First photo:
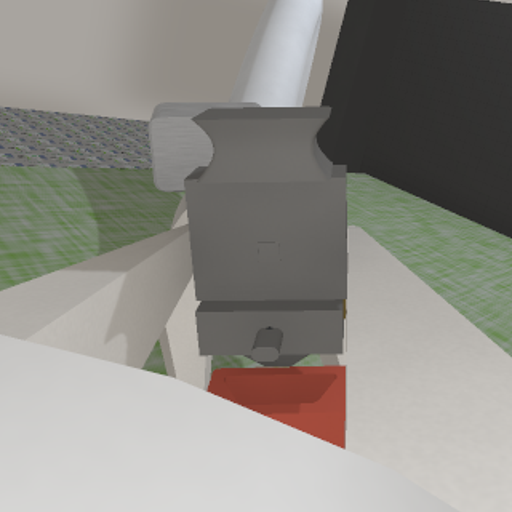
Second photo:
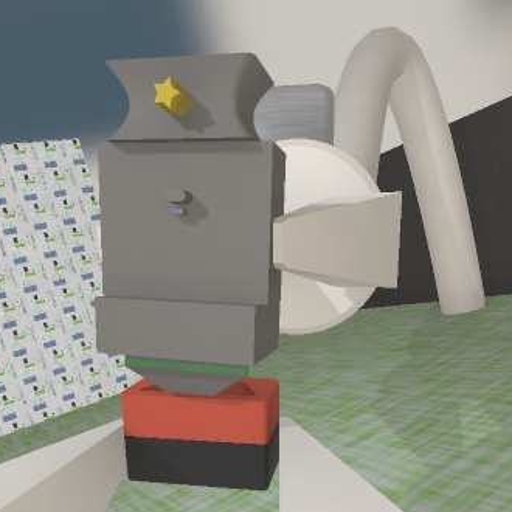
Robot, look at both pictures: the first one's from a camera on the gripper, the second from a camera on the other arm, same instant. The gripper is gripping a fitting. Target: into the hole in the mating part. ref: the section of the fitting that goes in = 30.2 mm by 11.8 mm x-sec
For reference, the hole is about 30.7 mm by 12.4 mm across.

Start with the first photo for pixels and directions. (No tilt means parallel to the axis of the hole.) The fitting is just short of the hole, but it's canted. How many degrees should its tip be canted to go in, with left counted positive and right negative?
+2°
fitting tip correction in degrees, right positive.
-2
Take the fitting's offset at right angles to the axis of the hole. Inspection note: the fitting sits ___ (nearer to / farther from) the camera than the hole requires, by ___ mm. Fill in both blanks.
Farther from, 10.0 mm
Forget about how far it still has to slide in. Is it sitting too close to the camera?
No
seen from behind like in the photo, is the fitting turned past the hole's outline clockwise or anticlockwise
clockwise
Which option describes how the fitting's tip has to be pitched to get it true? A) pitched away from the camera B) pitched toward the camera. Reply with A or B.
B
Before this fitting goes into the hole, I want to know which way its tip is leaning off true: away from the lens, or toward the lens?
Away from the lens
